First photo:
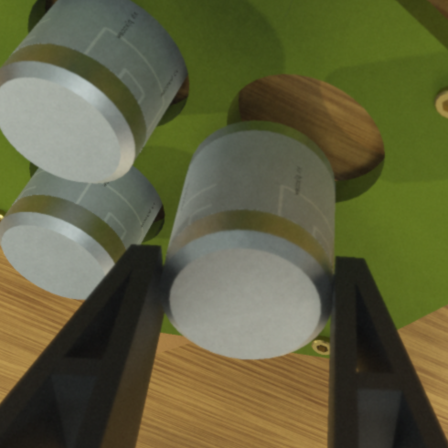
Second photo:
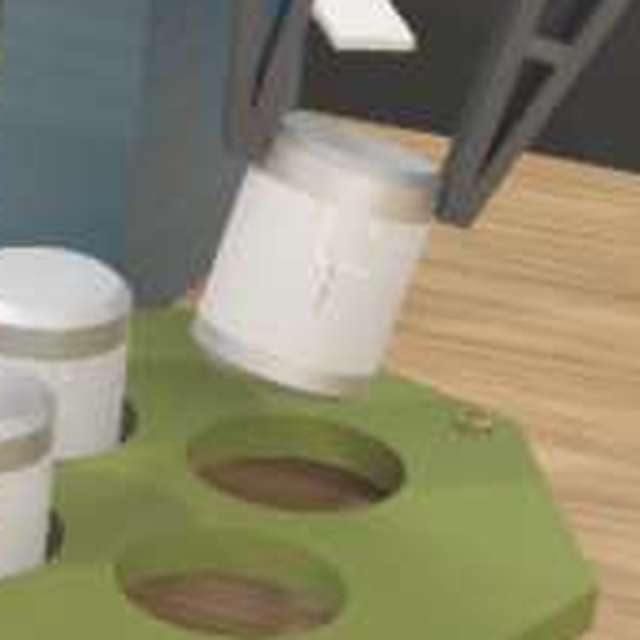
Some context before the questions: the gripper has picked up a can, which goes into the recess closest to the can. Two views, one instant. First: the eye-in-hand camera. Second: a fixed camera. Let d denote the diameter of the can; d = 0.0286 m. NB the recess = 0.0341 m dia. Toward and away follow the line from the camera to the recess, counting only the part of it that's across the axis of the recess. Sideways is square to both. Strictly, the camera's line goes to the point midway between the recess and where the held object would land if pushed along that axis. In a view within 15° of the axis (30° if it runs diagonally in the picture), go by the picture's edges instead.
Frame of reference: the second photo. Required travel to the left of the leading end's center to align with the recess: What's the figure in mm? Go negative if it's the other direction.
-4.7

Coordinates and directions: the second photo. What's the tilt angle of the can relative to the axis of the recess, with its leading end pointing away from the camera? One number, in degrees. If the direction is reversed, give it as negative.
-12

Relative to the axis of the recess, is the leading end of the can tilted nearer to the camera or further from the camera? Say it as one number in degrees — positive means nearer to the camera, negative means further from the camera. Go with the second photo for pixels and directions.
12

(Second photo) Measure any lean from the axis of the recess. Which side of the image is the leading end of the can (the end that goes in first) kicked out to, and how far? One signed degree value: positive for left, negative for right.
13°

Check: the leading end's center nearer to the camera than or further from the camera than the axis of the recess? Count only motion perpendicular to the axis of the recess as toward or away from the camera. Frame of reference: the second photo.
further

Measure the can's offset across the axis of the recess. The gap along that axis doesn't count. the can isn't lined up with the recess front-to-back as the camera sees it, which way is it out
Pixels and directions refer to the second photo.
back, away from the camera

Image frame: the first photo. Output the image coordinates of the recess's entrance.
(305,143)

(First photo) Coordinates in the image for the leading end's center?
(262,179)

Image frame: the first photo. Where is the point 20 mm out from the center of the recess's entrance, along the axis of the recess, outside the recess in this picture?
(276,209)

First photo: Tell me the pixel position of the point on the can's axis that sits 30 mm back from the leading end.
(249,277)

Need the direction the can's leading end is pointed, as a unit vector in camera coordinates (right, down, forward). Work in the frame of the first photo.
[-0.03, -0.66, 0.75]

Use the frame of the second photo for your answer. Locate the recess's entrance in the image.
(295,462)

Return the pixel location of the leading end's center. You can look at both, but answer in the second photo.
(275,372)

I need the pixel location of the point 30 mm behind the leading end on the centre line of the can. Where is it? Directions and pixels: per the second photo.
(341,190)

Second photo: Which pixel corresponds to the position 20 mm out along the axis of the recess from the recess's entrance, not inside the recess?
(309,344)

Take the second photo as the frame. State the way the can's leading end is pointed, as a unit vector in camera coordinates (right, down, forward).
[-0.30, 0.92, 0.27]

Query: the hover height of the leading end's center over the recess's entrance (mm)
14.2 mm

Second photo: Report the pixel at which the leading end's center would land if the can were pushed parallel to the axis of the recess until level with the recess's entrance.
(265,456)

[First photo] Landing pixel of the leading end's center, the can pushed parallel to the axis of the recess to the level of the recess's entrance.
(283,133)
